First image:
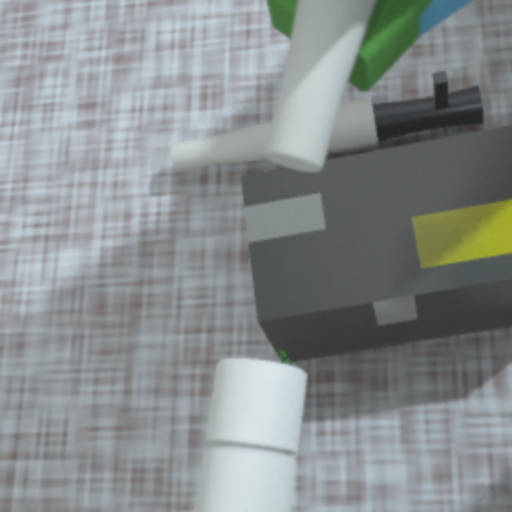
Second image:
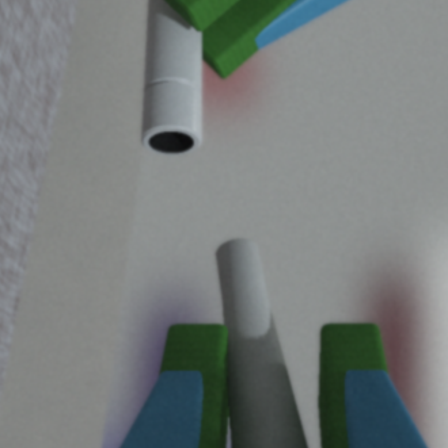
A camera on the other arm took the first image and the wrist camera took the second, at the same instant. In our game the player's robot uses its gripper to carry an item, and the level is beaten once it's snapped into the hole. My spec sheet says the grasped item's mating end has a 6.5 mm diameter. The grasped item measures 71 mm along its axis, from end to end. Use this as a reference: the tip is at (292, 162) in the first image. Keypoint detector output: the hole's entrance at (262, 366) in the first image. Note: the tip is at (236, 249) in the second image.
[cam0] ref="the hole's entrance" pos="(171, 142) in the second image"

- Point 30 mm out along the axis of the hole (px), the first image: (295, 117)
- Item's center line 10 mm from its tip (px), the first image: (316, 73)

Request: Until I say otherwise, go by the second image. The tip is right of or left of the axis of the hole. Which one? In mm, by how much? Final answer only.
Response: 10.2 mm right

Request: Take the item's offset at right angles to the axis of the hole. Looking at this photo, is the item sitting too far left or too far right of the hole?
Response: It's sitting too far right.
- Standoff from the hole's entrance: 20.4 mm

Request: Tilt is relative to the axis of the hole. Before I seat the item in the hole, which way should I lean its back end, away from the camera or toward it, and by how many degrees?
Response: Away from the camera, by 9.3 degrees.
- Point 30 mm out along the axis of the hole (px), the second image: (167, 320)

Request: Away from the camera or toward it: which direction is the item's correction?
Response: Away from the camera.

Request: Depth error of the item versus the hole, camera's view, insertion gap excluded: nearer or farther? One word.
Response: nearer
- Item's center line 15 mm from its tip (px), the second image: (251, 343)
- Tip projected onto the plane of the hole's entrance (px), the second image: (233, 133)
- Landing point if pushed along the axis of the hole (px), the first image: (267, 351)

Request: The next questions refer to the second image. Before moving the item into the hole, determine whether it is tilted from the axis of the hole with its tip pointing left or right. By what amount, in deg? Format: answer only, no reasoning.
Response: 6.2° left

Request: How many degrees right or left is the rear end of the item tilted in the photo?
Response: 6.2° right.
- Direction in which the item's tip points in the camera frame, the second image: [-0.19, -0.74, 0.65]
